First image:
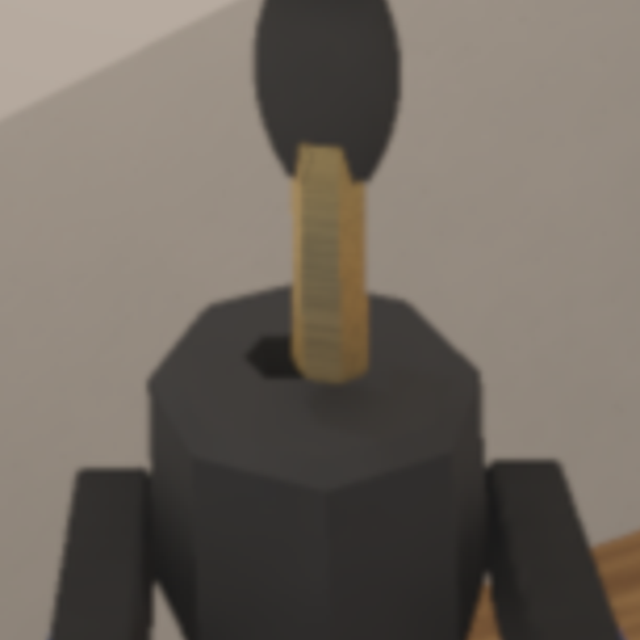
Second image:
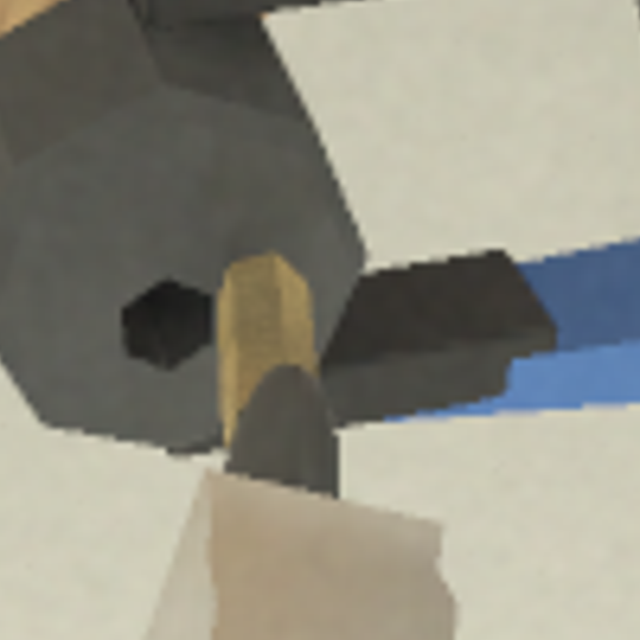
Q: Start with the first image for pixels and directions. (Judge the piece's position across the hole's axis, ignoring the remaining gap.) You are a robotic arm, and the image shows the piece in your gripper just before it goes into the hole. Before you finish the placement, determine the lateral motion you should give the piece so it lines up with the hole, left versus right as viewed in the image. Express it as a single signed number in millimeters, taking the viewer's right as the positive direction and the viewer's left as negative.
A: -3.8 mm
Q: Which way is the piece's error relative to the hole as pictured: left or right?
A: Right
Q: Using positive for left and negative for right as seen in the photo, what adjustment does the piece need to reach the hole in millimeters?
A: +3.8 mm
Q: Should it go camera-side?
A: No.
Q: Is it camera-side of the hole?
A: Yes.
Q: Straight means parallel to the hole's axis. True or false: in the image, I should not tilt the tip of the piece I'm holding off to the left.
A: True
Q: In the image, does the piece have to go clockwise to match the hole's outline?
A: No.
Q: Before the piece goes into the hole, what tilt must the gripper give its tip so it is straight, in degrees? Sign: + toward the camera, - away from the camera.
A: -11°
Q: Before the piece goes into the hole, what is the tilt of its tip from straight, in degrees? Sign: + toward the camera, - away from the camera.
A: +11°
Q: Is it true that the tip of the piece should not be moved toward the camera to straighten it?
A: Yes
